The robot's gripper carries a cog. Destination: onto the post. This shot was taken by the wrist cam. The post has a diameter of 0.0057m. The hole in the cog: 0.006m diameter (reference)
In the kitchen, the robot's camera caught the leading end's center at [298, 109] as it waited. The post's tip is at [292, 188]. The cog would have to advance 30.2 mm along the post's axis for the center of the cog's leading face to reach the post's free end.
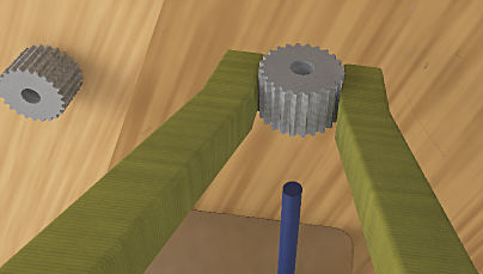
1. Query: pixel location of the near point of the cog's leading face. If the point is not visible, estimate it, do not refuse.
[296, 134]
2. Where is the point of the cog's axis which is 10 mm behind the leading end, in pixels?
[301, 78]
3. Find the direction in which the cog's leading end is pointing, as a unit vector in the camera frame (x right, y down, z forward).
[-0.10, 0.80, 0.59]
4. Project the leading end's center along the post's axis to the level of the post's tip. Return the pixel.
[292, 188]
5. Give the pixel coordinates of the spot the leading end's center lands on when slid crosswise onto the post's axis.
[298, 109]
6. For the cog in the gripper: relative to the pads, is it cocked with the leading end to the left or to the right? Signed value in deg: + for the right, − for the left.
0
